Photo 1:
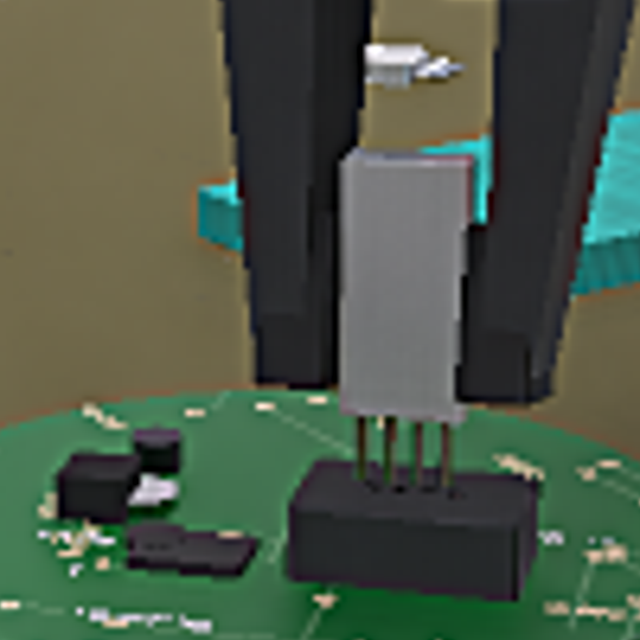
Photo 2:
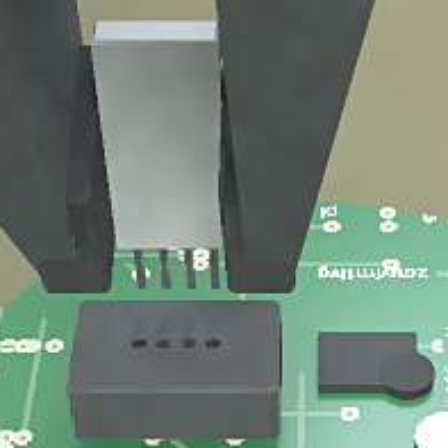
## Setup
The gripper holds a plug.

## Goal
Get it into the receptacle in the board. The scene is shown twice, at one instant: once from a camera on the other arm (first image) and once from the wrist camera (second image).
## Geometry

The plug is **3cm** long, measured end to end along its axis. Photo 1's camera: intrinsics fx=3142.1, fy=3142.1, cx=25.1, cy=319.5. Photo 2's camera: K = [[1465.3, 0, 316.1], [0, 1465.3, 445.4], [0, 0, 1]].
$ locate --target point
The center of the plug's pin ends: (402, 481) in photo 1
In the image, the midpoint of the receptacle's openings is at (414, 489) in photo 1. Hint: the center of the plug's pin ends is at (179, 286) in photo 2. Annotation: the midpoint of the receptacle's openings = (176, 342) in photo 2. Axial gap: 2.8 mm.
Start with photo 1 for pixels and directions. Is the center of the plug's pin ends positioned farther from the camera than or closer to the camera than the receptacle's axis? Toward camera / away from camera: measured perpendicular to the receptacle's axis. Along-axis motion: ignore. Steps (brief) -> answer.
Photo 1: tip at (402, 481), receptacle at (414, 489)
Photo 2: tip at (179, 286), receptacle at (176, 342)
Let g be the gap along the axis, d the offset away from photo 1's camera, and s the offset to the right in photo 1
s ≈ -1.1 mm
In photo 1 it looks 0.7 mm out along the axis: 0.94 g + 0.35 d = 0.7
In photo 2 it looks 5.7 mm out along the axis: 0.72 g - 0.69 d - 0.02 s = 5.7
Solving: g = 2.7 mm, d = -5.4 mm
Answer: closer
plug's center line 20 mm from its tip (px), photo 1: (407, 267)
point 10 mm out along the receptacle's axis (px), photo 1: (417, 386)
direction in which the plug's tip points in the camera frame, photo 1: [0.01, 0.95, 0.30]
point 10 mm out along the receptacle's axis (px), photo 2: (168, 268)
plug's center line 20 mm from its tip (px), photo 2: (164, 125)
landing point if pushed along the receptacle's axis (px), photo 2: (181, 306)
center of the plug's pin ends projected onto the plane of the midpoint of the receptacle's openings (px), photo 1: (402, 510)
